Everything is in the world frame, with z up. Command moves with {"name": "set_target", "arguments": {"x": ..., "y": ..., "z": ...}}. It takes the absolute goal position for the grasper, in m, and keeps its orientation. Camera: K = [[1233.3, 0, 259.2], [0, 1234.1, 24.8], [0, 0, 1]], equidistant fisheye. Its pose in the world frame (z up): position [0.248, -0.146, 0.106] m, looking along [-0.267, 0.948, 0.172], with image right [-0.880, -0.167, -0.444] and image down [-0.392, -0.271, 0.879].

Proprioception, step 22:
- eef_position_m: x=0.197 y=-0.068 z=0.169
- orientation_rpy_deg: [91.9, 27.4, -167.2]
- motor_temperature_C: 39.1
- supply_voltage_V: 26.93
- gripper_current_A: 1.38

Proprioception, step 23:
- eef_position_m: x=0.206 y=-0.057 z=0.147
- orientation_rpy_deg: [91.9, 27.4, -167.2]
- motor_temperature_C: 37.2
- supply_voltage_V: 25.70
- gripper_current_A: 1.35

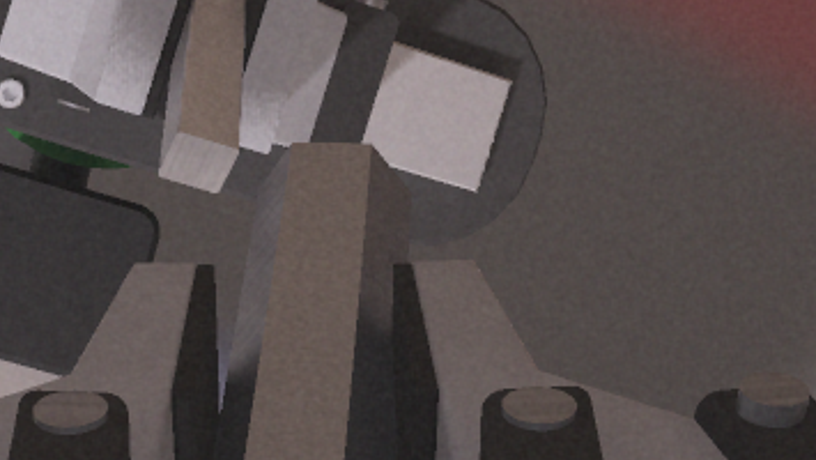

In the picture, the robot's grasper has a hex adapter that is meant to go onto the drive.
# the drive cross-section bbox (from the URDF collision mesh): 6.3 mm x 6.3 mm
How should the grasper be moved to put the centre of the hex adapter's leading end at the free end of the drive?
{"name": "set_target", "arguments": {"x": 0.218, "y": -0.053, "z": 0.151}}
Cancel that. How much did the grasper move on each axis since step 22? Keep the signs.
x=0.009 y=0.011 z=-0.022
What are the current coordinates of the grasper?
x=0.206 y=-0.057 z=0.147
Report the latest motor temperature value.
37.2 C
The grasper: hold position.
{"name": "set_target", "arguments": {"x": 0.206, "y": -0.057, "z": 0.147}}
